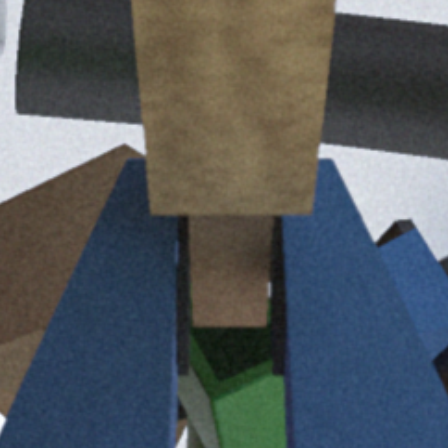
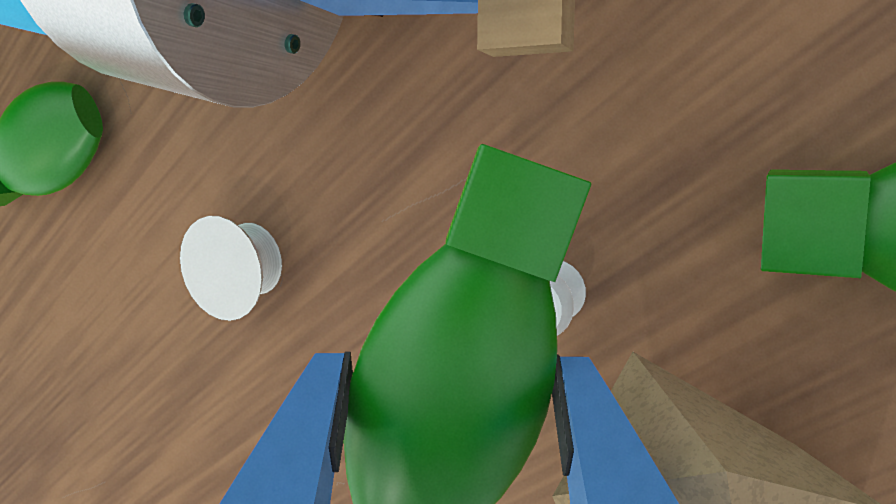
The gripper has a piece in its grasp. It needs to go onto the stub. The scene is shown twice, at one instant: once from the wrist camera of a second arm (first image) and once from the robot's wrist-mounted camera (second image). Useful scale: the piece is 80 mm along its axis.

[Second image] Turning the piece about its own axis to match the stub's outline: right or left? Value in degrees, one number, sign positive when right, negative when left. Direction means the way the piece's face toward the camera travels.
-25
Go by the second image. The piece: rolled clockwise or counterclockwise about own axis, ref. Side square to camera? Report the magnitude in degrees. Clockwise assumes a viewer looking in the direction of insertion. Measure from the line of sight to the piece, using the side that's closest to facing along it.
clockwise, 6°
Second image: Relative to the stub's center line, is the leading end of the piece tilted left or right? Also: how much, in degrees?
right, 18°
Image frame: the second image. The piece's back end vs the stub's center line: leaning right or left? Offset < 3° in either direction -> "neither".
left
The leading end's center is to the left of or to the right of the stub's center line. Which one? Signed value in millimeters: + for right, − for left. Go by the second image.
+2.1
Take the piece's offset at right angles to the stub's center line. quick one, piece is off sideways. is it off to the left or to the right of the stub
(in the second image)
to the right
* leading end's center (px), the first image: [224, 319]
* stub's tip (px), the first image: [229, 260]
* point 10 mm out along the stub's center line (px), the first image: [229, 295]
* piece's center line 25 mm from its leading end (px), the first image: [246, 432]
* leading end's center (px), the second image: [533, 163]
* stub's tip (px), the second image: [525, 50]
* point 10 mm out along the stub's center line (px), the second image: [524, 101]
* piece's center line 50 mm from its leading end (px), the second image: [450, 392]
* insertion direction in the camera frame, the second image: [0.01, -1.00, -0.10]
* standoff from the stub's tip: 22.2 mm
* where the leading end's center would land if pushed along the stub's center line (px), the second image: [535, 50]
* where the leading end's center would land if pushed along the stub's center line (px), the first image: [225, 245]
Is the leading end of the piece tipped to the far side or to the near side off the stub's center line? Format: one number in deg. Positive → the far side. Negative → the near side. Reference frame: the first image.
+17
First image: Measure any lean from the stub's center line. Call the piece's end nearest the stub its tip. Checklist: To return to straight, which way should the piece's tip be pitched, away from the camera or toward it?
The tip should be pitched 17° toward the camera.
